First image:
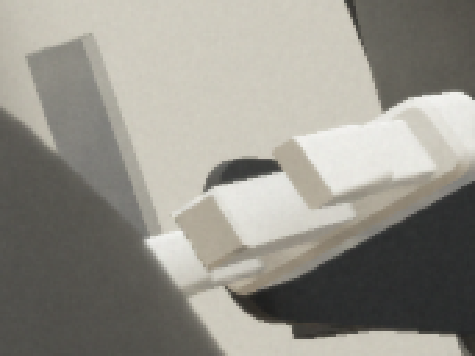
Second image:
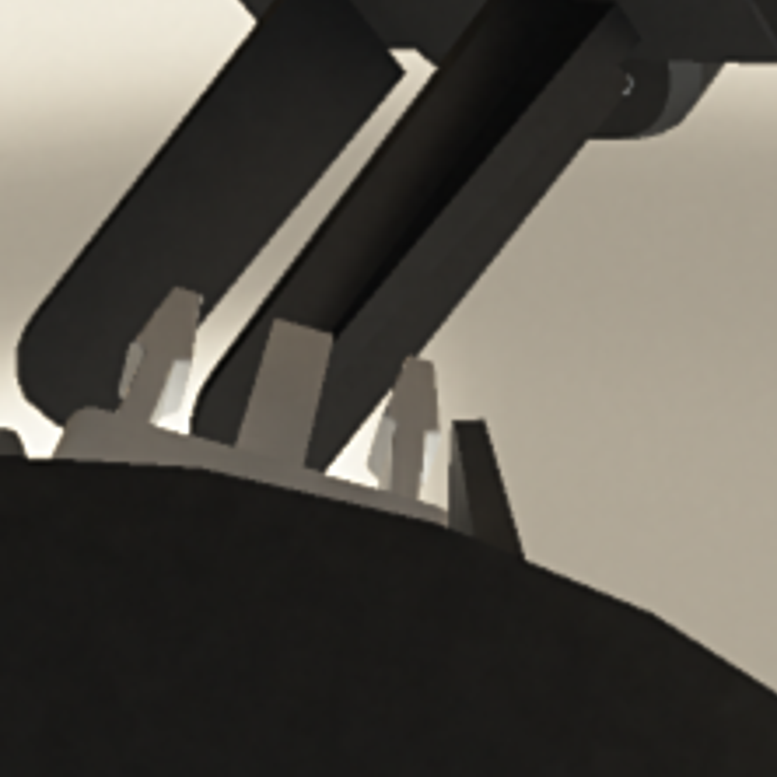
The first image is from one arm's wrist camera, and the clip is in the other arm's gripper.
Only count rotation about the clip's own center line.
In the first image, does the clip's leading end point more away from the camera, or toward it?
Toward

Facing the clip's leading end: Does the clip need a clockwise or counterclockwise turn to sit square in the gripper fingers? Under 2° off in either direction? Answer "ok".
Clockwise

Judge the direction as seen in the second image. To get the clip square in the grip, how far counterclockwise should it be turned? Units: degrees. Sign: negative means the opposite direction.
17

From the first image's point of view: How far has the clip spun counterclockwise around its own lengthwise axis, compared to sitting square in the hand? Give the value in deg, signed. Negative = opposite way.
17

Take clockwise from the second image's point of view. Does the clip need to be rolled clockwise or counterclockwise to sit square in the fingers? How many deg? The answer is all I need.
Counterclockwise, 17°
